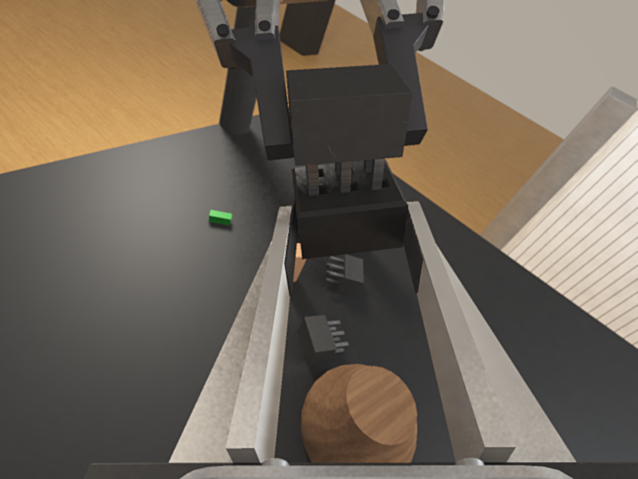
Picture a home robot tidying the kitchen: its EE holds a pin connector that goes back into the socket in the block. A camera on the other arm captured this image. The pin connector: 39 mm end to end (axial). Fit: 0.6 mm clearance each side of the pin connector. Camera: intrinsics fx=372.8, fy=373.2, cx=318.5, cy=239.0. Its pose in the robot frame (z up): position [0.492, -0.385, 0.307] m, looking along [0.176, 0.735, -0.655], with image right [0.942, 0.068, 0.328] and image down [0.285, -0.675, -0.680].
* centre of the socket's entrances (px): [347, 178]
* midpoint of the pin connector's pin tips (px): [342, 180]
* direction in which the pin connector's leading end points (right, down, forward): [0.02, 0.72, 0.69]
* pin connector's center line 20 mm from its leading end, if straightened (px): [341, 133]
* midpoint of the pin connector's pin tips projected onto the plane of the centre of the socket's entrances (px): [342, 182]
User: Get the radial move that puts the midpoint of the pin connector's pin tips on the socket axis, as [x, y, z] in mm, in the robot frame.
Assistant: [2.0, 3.1, 0.8]
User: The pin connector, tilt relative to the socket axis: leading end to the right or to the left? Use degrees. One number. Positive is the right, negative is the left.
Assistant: -2.0
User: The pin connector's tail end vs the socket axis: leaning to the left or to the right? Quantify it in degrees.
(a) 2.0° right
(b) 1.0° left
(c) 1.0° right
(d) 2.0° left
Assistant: a
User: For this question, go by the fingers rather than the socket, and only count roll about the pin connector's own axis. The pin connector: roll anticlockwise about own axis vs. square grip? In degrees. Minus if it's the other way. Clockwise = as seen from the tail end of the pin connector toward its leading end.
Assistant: 0.0
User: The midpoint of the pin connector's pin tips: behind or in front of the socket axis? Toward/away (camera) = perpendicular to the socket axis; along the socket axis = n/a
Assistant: in front
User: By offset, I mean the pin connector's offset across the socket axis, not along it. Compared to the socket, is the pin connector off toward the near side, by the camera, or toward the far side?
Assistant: Toward the near side, 3 mm.
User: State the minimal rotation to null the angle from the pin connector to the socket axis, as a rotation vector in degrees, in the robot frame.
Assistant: [-1, -2, 0]
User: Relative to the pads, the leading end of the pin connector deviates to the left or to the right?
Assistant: left
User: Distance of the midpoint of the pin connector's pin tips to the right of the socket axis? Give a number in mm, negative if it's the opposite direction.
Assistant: -2
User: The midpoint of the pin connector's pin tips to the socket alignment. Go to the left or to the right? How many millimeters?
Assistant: 2 mm right
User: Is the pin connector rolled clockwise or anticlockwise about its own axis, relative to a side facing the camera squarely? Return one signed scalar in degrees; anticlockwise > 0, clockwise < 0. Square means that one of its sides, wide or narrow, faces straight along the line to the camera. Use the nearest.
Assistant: 10.4
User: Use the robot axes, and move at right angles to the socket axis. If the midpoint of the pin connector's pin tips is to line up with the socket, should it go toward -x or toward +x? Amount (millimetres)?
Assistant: 2 mm +x
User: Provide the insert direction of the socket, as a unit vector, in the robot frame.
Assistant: [0.38, 0.00, -0.93]
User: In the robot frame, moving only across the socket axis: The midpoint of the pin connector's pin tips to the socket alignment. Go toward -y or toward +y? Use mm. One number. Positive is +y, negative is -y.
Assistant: 3
